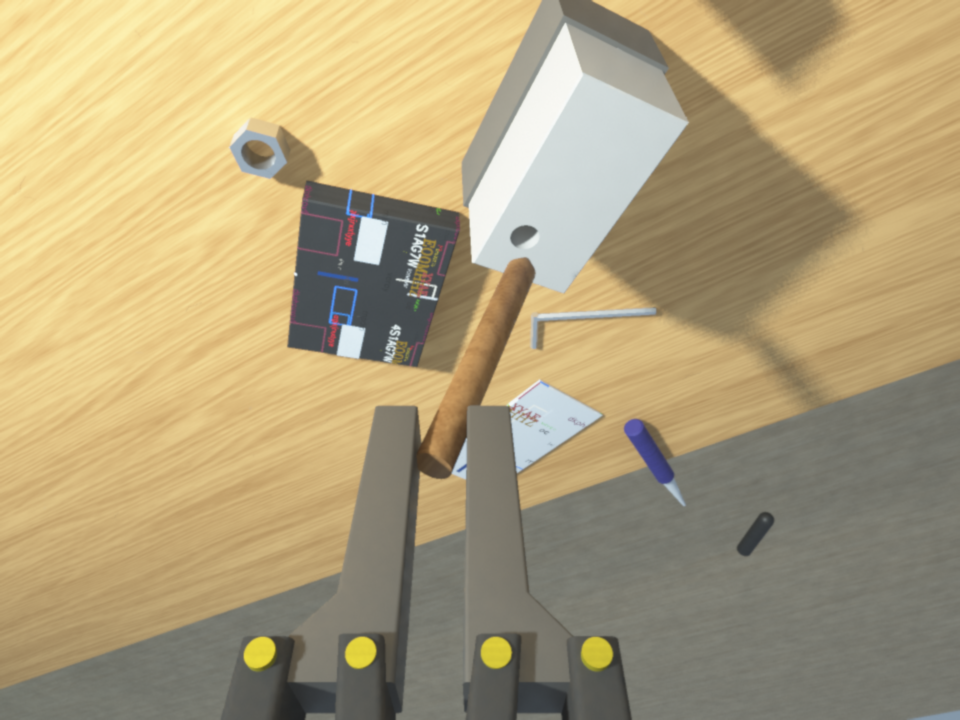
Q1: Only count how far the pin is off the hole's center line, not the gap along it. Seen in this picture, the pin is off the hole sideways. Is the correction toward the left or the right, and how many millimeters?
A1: Toward the right, 0.6 mm

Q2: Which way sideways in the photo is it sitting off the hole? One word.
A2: left

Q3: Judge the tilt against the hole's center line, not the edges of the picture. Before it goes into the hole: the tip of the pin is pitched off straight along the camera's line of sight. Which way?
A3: Away from the lens

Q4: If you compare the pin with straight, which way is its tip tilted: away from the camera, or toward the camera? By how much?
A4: Away from the camera, 6 degrees

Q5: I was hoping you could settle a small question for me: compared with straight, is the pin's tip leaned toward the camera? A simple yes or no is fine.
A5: No

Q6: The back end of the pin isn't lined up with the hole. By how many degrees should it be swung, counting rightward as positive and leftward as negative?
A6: +20°
